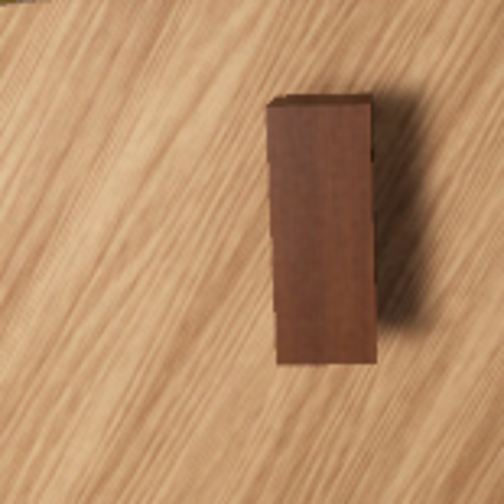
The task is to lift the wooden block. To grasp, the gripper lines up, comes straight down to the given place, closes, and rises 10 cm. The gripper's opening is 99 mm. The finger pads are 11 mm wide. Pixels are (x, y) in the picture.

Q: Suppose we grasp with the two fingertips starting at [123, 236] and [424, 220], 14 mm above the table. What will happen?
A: It's held firmly, and lifts cleanly.
